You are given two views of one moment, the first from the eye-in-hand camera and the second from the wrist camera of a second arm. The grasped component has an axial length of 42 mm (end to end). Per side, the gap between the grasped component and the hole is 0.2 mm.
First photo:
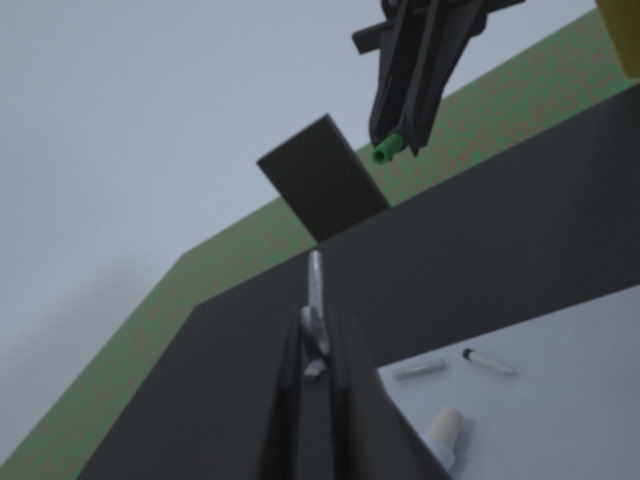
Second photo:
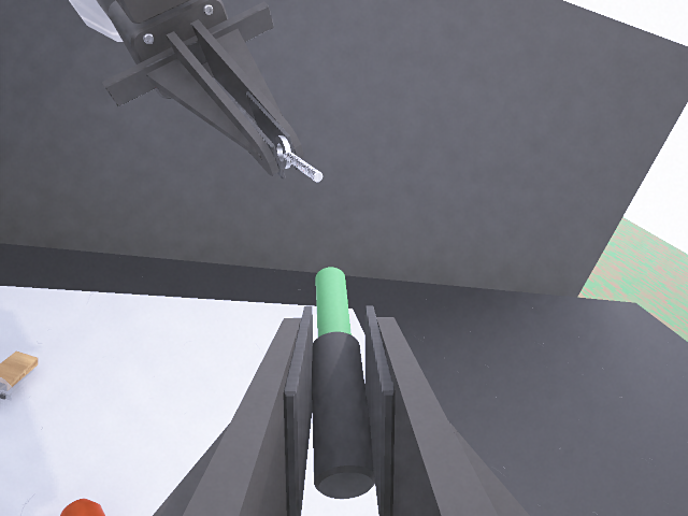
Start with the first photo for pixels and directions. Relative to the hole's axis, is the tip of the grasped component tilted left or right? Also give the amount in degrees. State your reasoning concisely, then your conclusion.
Tip at [315, 256]
30 mm back along its center line: [315, 324]
If it were straight, that would be at [259, 316]
The difference has a component of 51.7 px right
At about 3.99 px/mm, that's 51.7 / 3.99 = 13.0 mm
Its back end leans asin(13.0 / 30) = 26° that way, so its tip points left
So: 26° left
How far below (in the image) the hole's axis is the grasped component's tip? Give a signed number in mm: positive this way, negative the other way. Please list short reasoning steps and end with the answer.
Tip at [315, 256], hole at [379, 156]
Gap along the axis ≈ 67.9 mm
Pushed straight in, it lands at [388, 178]
Its miss has a component of 20.9 px down in the image
Scale that way ≈ 2.37 px/mm
Offset = 20.9 / 2.37 = 8.8 mm
So: 8.8
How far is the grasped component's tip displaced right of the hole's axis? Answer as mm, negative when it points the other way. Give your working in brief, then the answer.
Tip at [315, 256], hole at [379, 156]
Gap along the axis ≈ 67.9 mm
Pushed straight in, it lands at [388, 178]
Its miss has a component of 10.1 px right
Scale that way ≈ 2.4 px/mm
Offset = 10.1 / 2.4 = 4.2 mm
So: 4.2
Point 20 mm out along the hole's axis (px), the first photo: [362, 172]
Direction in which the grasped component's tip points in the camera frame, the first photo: [-0.01, -0.48, 0.88]
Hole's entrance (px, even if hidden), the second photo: [330, 277]
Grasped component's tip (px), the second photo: [318, 177]
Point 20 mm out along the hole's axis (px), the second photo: [326, 230]
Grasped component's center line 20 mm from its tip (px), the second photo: [296, 161]
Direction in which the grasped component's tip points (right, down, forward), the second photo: [0.47, 0.44, -0.77]
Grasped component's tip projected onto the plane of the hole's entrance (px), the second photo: [326, 306]
